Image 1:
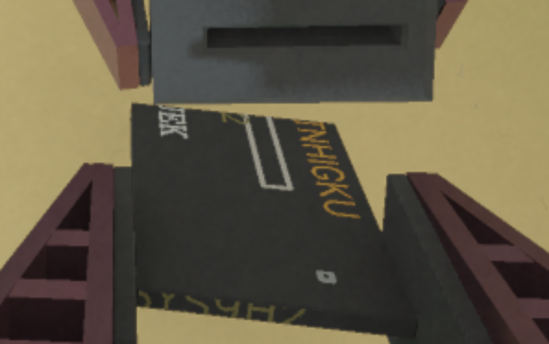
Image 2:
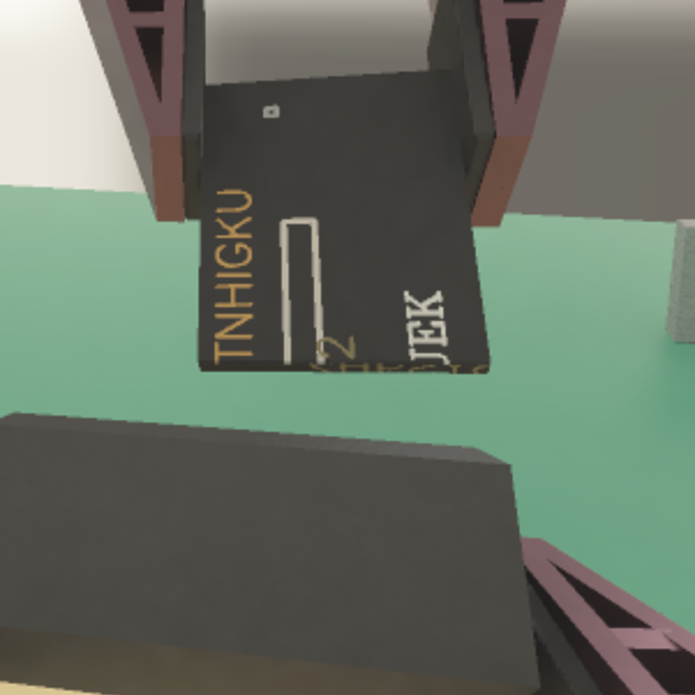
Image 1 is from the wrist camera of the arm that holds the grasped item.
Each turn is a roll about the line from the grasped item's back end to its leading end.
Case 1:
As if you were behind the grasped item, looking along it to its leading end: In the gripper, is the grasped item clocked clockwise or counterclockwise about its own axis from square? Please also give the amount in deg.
clockwise, 5°
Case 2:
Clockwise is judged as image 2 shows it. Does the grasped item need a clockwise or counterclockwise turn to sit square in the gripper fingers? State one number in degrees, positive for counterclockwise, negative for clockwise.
-5
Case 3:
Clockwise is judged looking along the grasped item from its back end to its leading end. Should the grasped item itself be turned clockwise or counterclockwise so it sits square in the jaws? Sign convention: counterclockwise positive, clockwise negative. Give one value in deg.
5
